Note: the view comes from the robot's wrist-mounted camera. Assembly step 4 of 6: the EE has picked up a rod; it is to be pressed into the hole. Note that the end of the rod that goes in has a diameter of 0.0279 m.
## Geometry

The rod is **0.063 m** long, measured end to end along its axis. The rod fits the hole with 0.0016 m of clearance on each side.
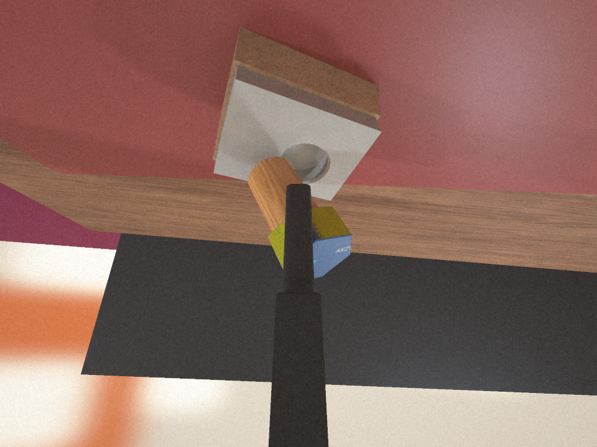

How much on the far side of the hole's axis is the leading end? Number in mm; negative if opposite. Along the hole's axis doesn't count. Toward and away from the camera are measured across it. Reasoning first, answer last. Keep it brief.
Leading end at [270, 176], hole at [303, 165]
Gap along the axis ≈ 11.4 mm
Pushed straight in, it lands at [270, 163]
Its miss has a component of 3.9 px to the near side
Scale that way ≈ 1.23 px/mm
Offset = 3.9 / 1.23 = 3.2 mm
Answer: -3.2
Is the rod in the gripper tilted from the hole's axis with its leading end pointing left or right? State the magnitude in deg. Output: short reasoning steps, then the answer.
Leading end at [270, 176]
50 mm back along its center line: [307, 240]
If it were straight, that would be at [271, 247]
The difference has a component of 36.5 px right
At about 2.03 px/mm, that's 36.5 / 2.03 = 18.0 mm
Its rear end leans asin(18.0 / 50) = 21° that way, so its leading end points left
Answer: Left, 21°
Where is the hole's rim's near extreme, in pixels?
[303, 145]
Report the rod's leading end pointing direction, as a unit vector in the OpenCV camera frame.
[-0.42, -0.73, 0.54]
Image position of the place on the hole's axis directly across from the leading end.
[305, 178]
